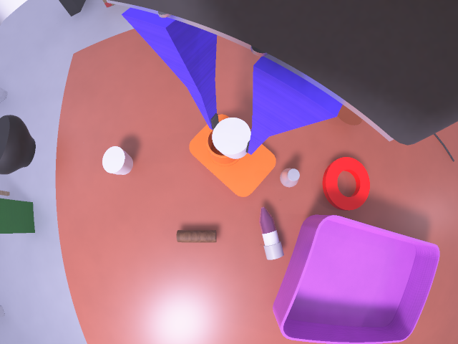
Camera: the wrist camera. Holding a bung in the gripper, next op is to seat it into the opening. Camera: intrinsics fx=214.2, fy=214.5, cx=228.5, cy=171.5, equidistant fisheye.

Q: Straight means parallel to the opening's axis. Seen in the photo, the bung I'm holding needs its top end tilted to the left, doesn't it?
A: No
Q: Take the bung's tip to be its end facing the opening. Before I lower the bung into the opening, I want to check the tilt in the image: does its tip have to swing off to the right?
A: No
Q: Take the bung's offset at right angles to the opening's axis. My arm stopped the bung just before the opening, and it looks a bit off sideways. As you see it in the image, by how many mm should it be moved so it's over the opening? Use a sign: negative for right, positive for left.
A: +11 mm
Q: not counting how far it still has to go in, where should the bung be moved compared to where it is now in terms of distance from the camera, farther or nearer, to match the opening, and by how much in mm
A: farther, 9 mm
